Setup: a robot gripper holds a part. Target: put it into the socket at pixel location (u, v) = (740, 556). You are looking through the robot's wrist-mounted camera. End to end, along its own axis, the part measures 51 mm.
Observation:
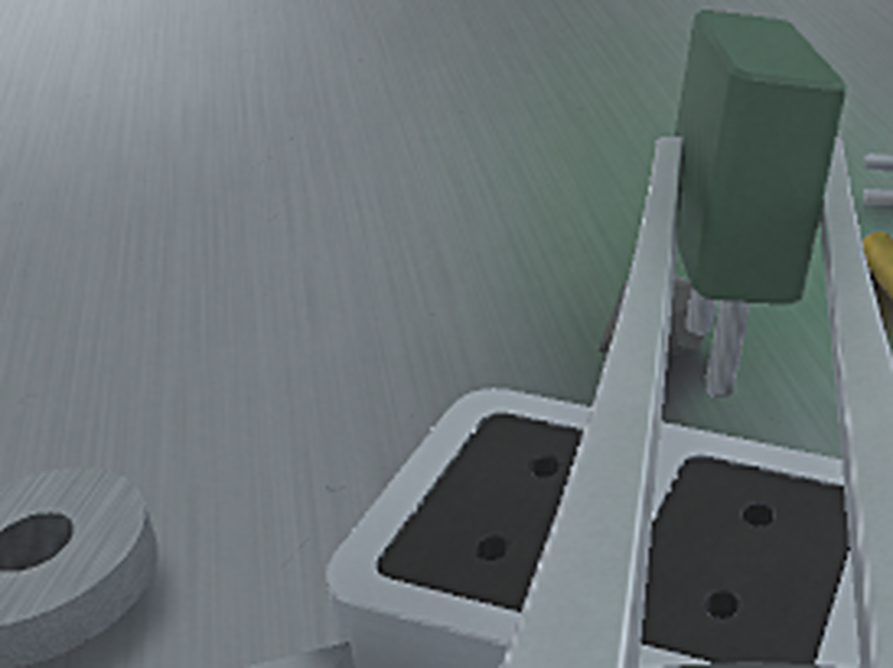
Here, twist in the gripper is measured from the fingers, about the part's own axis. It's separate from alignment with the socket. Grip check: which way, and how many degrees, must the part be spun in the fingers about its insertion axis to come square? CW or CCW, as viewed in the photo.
CW 12°

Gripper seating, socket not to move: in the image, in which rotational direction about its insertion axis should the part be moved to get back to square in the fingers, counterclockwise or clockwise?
Clockwise

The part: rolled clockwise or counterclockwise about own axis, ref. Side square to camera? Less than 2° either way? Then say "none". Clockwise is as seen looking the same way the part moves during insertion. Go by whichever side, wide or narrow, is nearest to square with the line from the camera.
counterclockwise

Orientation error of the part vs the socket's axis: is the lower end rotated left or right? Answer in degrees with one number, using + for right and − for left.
-10

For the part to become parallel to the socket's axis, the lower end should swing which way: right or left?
right

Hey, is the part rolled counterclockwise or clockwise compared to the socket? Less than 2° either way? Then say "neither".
counterclockwise

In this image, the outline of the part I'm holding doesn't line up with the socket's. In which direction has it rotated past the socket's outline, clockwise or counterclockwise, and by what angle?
Counterclockwise, 28°.

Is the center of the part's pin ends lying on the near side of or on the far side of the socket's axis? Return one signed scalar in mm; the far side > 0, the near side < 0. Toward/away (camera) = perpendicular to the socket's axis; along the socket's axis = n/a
14.7

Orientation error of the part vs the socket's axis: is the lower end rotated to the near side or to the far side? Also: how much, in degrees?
10° to the near side

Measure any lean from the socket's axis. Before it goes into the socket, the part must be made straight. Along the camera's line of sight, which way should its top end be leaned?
Toward the camera

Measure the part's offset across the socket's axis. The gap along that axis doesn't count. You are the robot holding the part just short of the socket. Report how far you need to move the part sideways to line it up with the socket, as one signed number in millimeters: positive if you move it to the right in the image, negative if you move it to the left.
+4.9 mm

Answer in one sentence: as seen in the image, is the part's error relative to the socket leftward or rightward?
Its error is leftward.

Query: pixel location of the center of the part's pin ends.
[707, 359]

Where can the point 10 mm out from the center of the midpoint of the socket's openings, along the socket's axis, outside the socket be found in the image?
[740, 509]

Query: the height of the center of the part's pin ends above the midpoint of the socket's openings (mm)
27.4

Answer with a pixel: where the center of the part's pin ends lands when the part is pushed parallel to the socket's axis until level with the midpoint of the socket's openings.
[710, 489]

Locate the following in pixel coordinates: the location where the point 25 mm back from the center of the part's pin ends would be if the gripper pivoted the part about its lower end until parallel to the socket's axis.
[705, 223]

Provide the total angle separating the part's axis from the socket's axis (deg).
14
